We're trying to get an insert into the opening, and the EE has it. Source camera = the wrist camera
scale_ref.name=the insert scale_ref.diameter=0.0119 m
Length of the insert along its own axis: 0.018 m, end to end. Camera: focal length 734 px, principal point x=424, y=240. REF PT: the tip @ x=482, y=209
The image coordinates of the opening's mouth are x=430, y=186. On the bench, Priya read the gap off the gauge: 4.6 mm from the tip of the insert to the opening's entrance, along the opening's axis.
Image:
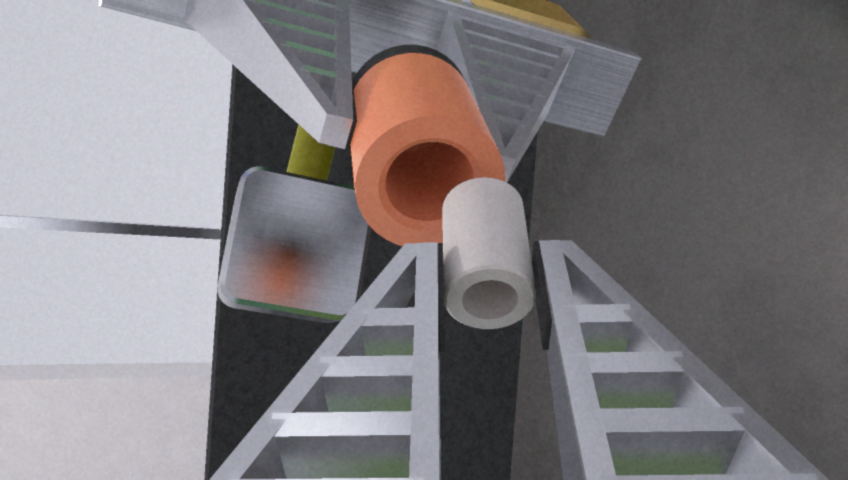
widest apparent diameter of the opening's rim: 90 px
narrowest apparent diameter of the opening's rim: 78 px
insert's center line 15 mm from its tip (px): x=488, y=282
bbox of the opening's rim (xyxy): [386, 145, 475, 224]
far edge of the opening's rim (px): x=443, y=222
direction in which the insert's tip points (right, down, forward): [0.01, -0.66, 0.75]
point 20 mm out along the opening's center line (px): x=451, y=261
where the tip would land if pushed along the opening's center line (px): x=477, y=194
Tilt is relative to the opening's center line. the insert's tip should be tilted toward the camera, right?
no
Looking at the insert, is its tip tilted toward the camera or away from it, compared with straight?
toward
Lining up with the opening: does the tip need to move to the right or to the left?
left
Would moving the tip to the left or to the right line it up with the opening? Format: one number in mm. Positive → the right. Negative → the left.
-6.2
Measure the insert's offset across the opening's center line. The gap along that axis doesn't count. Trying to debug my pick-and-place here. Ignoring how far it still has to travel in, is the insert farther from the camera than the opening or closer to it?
Farther
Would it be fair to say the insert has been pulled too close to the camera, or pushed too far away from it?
pushed
